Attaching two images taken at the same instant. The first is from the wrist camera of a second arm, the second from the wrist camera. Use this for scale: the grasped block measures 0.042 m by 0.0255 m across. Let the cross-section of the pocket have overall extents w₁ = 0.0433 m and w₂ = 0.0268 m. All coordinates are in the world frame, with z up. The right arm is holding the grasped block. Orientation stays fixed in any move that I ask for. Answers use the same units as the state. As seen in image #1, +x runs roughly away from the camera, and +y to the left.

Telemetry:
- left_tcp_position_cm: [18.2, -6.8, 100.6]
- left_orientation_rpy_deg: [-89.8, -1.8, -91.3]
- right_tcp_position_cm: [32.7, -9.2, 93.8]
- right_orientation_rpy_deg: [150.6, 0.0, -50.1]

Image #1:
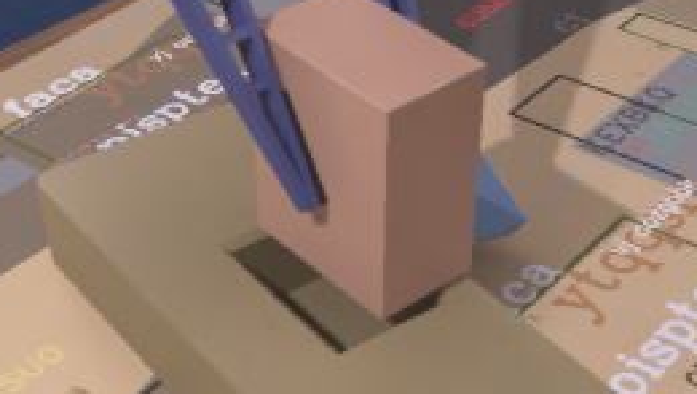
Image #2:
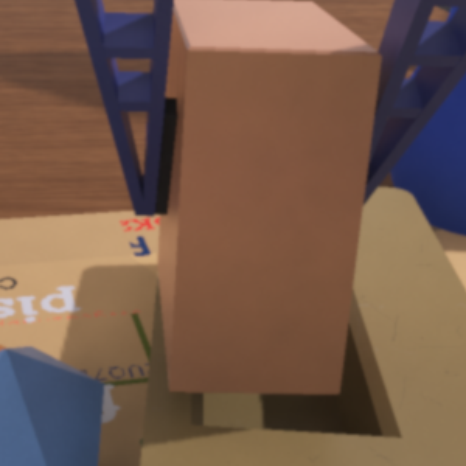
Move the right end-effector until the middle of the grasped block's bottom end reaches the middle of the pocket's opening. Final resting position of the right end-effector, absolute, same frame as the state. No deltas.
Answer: [32.3, -8.5, 93.5]
